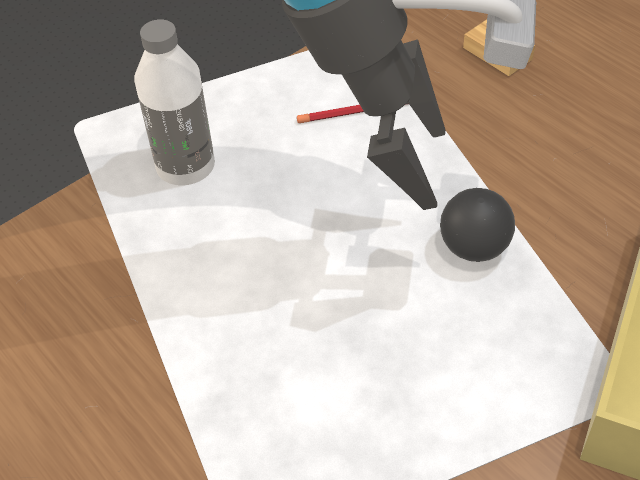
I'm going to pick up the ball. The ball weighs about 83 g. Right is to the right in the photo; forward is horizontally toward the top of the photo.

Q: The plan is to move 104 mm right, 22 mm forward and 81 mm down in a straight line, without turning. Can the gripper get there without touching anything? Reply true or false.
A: false
